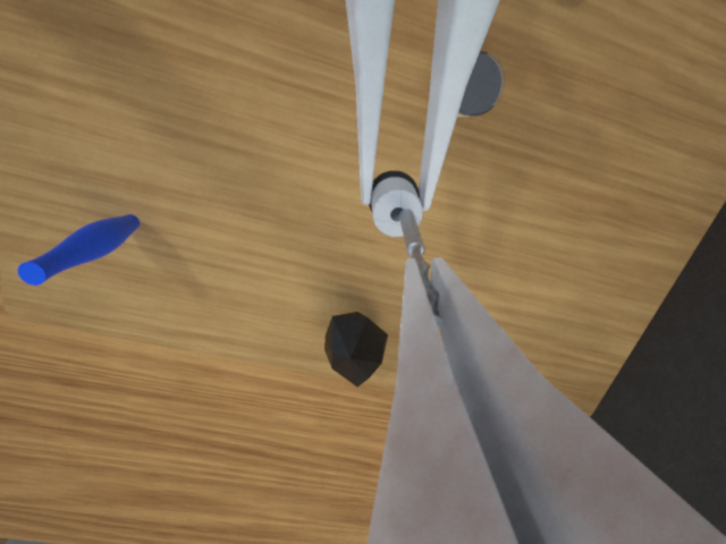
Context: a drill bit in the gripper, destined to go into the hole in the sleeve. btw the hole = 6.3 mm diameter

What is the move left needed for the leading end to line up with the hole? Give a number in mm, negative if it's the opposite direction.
3.1

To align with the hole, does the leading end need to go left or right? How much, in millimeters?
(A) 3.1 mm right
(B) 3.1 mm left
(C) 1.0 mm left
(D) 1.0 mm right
B

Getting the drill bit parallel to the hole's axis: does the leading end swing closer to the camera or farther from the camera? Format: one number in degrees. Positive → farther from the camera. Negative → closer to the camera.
1

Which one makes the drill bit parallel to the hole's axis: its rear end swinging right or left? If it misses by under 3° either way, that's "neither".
neither

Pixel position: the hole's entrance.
[397, 214]

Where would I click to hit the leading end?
[406, 215]

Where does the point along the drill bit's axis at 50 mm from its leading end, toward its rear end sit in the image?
[425, 285]

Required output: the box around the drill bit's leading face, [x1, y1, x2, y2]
[400, 209, 412, 220]

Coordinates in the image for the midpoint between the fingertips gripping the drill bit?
[422, 275]

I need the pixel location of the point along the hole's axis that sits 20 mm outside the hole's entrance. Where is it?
[403, 235]

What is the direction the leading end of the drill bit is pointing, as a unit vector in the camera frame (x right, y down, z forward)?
[-0.02, -0.53, 0.85]

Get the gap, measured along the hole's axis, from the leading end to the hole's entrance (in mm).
0.9 mm

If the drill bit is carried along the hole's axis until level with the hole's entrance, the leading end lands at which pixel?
[406, 214]

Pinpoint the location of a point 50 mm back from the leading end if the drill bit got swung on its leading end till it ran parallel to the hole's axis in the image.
[426, 281]
